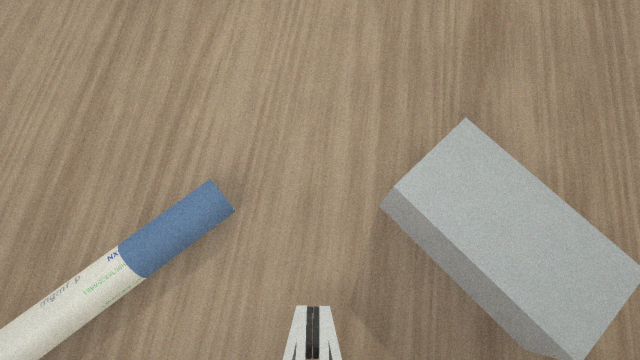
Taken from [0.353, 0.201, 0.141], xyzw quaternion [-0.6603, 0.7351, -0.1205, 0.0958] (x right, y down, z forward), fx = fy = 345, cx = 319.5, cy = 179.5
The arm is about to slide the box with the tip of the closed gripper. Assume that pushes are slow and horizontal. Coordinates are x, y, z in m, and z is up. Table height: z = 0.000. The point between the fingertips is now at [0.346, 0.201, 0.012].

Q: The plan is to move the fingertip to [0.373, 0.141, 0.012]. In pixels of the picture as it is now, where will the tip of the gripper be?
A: [464, 217]

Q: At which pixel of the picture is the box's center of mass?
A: [495, 234]

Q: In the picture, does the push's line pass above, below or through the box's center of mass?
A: Above it

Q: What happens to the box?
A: It slides, and turns clockwise by about 20° (seen from above).
